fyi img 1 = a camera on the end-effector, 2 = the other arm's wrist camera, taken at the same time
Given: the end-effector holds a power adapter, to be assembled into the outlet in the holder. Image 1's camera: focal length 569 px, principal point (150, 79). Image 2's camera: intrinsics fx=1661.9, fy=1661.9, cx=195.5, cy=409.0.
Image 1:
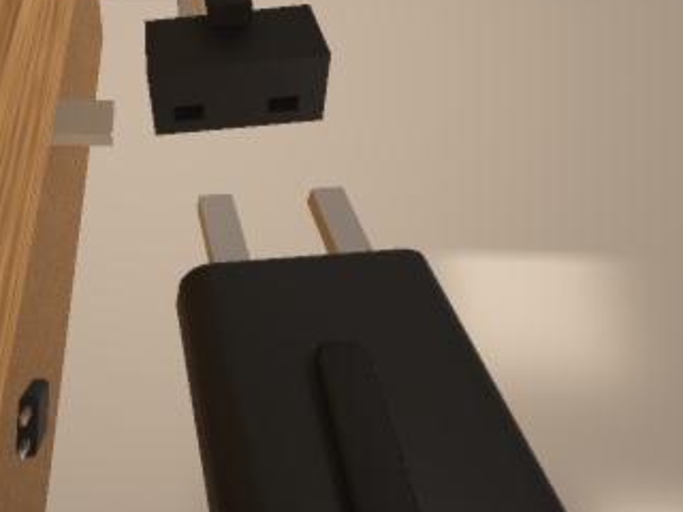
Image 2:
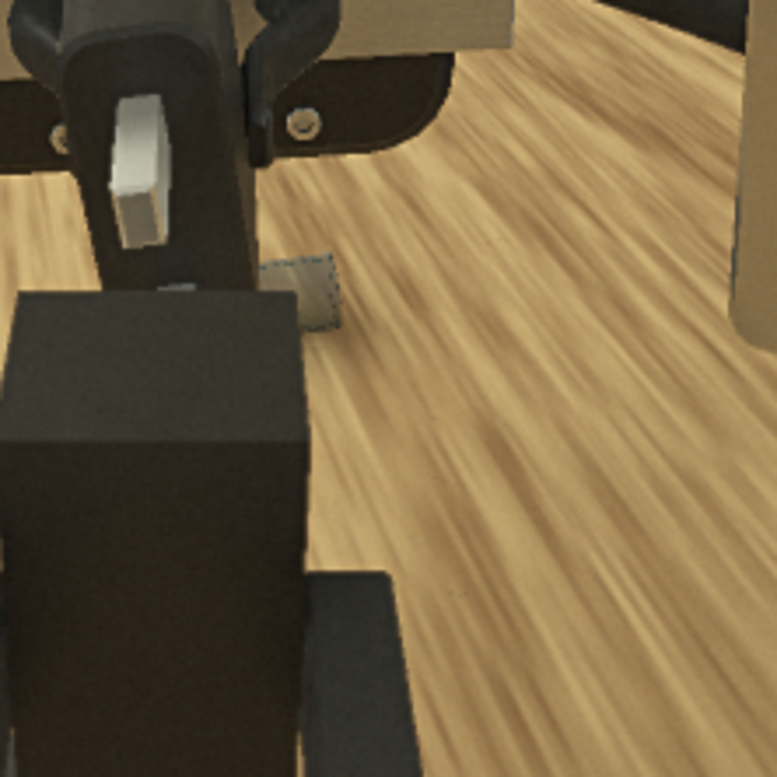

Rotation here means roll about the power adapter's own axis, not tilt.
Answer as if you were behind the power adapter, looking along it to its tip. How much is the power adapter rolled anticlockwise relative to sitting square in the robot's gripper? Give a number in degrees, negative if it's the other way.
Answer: -5.1

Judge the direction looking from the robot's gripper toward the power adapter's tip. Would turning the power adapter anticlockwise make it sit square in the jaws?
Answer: Yes

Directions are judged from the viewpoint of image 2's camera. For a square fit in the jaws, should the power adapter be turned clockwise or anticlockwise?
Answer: Clockwise

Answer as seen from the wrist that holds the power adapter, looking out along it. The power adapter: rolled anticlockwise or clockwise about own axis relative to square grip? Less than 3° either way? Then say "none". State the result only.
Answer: Clockwise
